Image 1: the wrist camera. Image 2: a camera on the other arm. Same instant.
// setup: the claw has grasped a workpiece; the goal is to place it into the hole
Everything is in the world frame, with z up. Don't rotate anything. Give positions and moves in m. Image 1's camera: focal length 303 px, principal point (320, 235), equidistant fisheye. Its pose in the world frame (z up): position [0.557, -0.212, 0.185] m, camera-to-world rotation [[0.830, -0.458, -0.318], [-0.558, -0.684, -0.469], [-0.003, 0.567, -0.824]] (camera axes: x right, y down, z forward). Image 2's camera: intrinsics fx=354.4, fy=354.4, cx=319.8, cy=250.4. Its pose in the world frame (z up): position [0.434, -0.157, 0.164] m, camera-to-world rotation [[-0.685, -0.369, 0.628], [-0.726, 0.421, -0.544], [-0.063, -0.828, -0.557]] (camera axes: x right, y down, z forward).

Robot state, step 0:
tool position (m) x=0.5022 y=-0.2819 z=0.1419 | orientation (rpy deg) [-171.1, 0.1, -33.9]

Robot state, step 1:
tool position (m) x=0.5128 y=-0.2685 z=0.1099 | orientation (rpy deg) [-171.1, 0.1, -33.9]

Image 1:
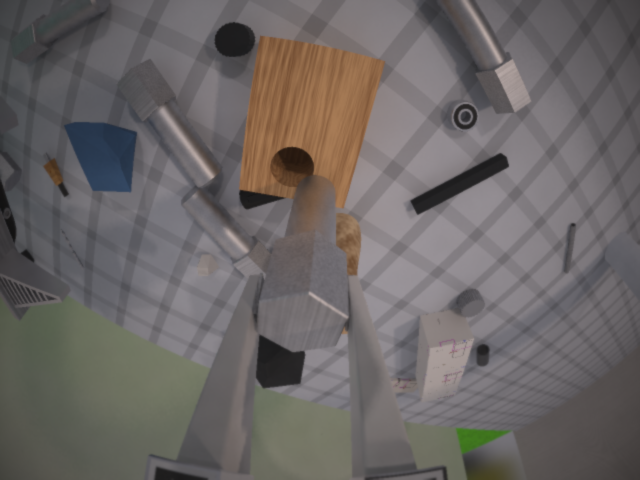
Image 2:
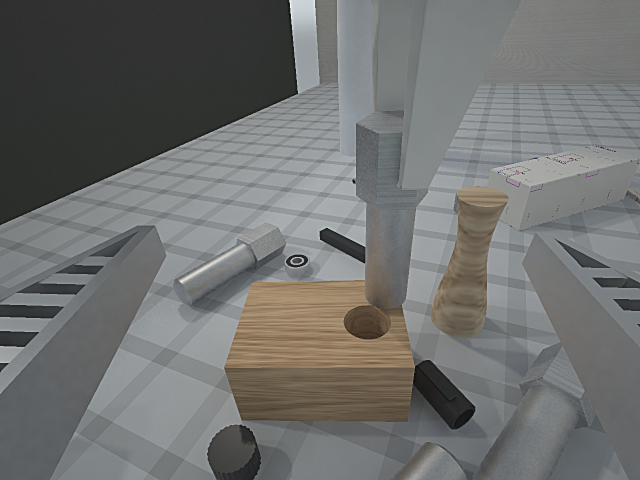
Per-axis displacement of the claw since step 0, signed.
x=0.0106 y=0.0134 z=-0.0320

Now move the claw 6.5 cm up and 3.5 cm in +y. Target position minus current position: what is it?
x=0.0000 y=0.0350 z=0.0650
